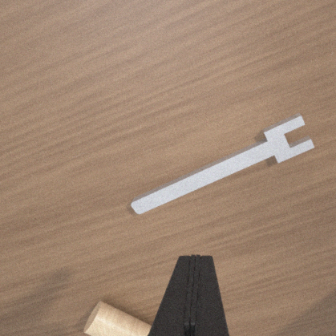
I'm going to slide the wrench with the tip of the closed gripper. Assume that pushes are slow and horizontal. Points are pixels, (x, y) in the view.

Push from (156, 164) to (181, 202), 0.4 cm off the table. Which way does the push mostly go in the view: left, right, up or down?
down

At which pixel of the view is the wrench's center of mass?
(223, 167)

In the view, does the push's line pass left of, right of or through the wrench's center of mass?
Left of it

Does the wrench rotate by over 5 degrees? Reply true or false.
true
